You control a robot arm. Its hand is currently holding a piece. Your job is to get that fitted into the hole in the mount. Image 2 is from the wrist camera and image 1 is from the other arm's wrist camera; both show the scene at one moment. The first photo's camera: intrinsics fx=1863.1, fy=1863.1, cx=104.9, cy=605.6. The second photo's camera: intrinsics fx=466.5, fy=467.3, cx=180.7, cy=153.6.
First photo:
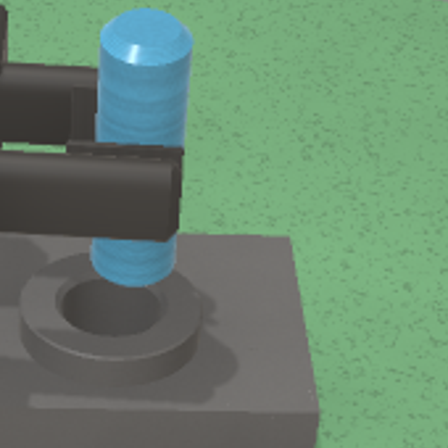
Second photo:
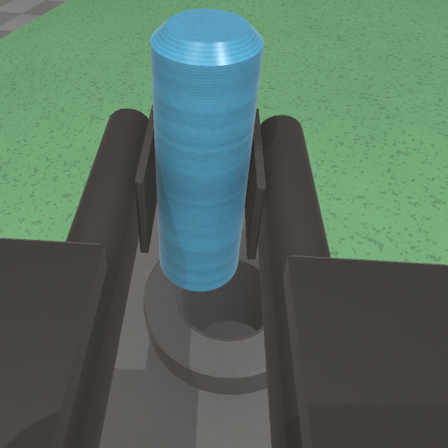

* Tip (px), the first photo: (132, 267)
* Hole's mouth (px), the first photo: (111, 302)
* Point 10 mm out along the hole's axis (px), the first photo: (114, 254)
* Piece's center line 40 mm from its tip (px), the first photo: (144, 68)
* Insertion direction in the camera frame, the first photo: [-0.05, 0.71, 0.70]
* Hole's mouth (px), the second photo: (227, 292)
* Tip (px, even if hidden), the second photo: (198, 265)
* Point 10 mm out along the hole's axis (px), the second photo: (225, 257)
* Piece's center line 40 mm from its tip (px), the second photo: (205, 76)
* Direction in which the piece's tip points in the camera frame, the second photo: [0.00, 0.78, 0.62]
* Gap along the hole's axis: 3.8 mm
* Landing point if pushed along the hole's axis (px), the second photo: (199, 277)
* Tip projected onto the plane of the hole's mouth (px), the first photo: (131, 285)

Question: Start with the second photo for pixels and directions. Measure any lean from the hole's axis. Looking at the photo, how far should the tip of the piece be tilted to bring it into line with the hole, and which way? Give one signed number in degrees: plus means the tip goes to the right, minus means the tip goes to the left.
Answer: 5°

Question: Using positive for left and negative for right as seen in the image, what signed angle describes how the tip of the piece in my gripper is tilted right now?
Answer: 5°

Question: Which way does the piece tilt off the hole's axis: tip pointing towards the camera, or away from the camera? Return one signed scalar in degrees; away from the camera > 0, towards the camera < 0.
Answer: +1

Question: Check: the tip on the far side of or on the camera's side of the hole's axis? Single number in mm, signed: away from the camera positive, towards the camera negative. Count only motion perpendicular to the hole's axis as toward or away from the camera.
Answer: +3.7

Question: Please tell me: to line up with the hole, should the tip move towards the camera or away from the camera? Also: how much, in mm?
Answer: Towards, 3.7 mm

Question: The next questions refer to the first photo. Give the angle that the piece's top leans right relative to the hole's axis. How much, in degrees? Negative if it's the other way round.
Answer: 0

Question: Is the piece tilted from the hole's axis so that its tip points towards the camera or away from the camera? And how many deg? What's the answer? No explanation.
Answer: Away, 5 degrees

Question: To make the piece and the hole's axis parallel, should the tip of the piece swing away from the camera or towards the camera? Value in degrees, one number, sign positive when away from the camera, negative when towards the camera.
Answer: -5
